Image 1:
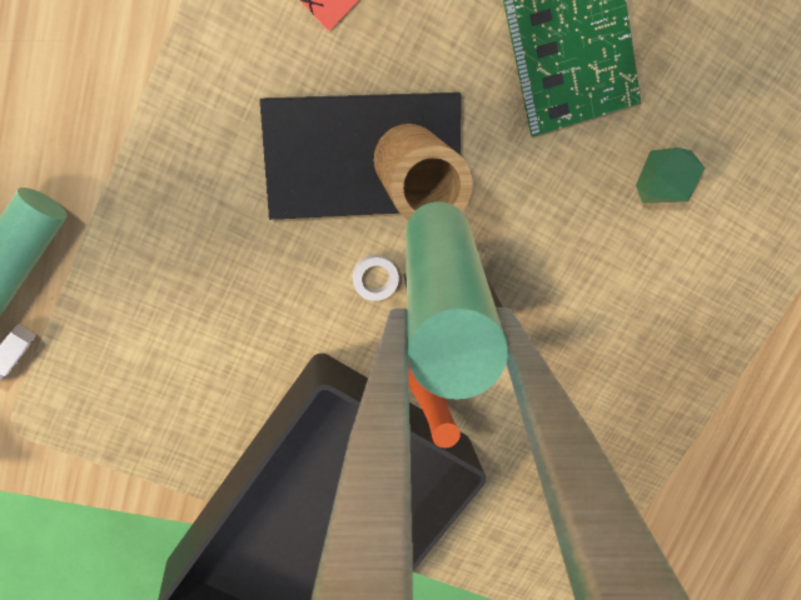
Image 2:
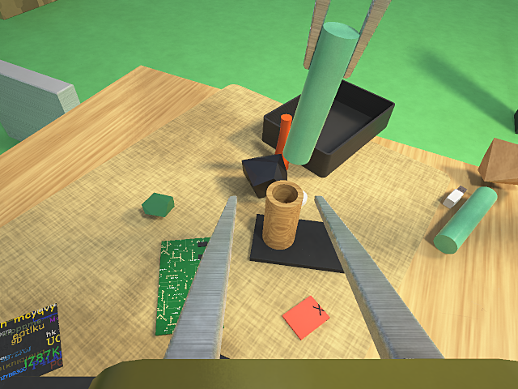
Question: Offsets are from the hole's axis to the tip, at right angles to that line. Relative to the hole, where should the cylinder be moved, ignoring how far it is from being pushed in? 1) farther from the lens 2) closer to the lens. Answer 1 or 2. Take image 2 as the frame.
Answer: 2
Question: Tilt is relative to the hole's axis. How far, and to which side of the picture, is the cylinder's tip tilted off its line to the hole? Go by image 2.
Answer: 8.0° to the left
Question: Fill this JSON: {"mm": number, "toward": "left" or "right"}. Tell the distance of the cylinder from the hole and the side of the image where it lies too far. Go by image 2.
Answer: {"mm": 4.1, "toward": "right"}
